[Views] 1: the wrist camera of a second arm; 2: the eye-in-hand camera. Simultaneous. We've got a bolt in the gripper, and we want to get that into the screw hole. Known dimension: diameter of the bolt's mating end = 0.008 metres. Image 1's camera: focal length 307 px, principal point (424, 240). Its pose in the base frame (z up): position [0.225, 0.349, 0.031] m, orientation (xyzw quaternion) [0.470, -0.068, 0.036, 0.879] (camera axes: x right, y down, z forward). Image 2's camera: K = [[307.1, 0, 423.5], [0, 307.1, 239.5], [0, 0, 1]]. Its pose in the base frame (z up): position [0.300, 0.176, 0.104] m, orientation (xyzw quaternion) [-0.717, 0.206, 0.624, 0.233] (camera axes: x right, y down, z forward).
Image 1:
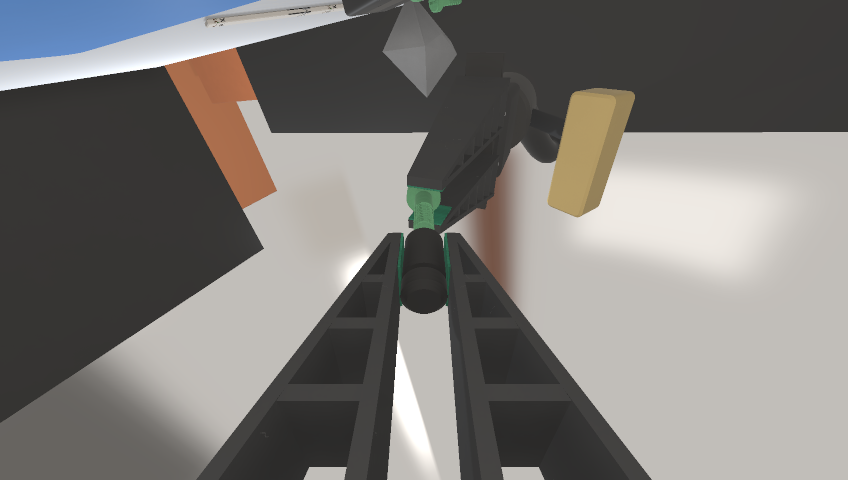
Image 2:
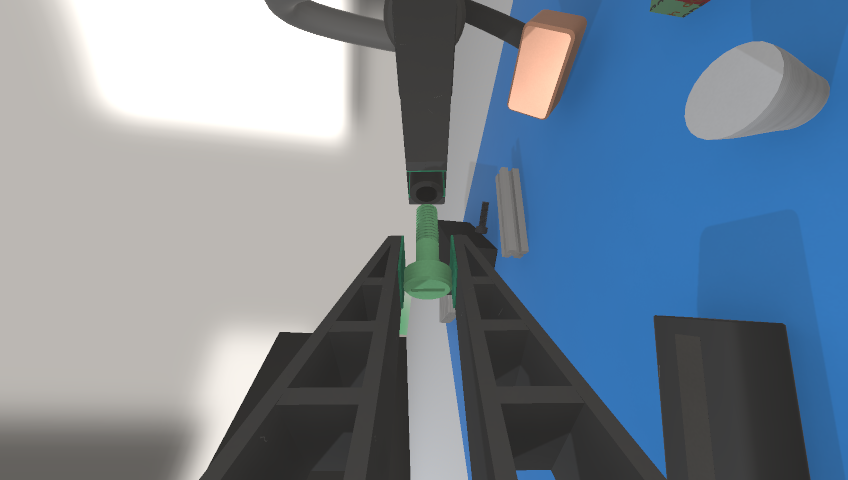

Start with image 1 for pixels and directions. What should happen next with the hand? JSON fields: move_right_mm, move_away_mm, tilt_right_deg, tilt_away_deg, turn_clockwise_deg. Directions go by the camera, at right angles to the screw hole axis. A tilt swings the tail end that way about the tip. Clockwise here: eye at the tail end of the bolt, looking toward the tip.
{"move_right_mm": 0.0, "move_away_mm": 0.0, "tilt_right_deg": 0, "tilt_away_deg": 0, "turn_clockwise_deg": 0}
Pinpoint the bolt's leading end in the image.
(423, 230)
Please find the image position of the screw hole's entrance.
(424, 243)
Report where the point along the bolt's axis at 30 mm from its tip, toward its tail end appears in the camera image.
(423, 195)
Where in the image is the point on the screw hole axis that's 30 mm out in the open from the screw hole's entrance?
(424, 203)
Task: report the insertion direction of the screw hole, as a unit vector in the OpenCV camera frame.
[0.00, 0.56, -0.83]
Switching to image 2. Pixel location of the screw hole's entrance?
(426, 194)
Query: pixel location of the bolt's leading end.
(426, 210)
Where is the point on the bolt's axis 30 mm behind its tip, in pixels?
(427, 282)
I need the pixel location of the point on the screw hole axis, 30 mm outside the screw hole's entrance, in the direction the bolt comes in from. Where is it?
(427, 259)
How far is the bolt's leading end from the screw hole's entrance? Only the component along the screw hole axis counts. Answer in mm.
8.4 mm
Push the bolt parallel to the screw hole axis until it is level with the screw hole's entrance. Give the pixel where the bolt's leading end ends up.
(426, 194)
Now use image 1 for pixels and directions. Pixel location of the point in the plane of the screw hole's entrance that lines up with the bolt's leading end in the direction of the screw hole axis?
(423, 243)
